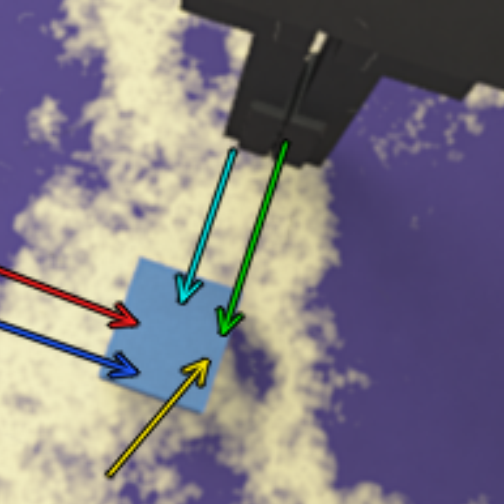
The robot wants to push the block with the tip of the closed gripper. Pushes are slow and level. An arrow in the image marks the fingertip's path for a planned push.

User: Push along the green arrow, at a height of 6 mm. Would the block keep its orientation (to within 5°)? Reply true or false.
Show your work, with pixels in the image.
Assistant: The push goes from (286, 142) to (223, 332).
In the image, it goes mostly down.
The center of mass is at (169, 336).
The push's line passes right of the center of mass.
Pushing down, right of the center of mass, turns it clockwise.
Answer: false
